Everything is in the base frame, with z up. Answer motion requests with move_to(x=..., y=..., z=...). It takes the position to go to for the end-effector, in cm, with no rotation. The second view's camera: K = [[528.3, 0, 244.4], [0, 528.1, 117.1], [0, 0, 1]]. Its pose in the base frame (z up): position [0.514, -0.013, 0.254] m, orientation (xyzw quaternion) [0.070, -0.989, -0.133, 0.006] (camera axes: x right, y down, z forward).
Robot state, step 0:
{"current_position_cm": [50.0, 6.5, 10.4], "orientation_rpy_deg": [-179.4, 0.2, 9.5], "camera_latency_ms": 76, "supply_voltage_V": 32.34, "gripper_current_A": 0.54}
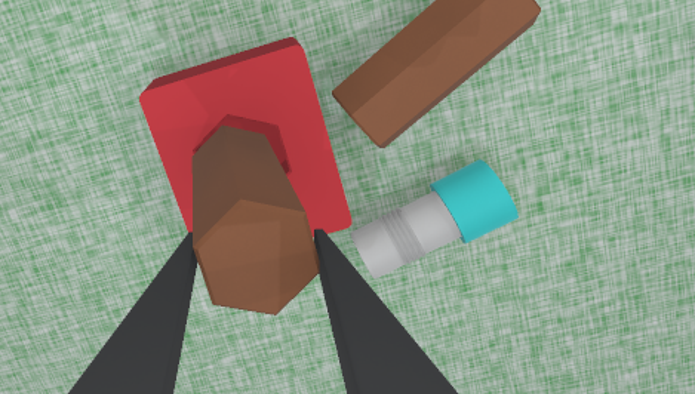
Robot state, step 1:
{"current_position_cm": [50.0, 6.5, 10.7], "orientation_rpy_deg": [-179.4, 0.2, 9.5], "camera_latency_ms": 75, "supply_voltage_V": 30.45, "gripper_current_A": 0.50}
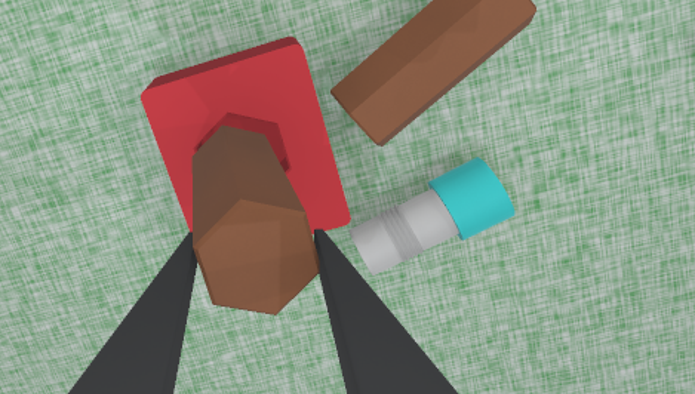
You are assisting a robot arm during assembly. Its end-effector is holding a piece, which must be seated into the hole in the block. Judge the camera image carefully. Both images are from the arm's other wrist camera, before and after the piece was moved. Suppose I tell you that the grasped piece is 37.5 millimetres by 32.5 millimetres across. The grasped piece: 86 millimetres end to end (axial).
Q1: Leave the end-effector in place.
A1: move_to(x=50.0, y=6.5, z=10.7)
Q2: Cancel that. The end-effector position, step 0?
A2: [50.0, 6.5, 10.4]
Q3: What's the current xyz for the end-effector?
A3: [50.0, 6.5, 10.7]
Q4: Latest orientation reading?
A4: [-179.4, 0.2, 9.5]
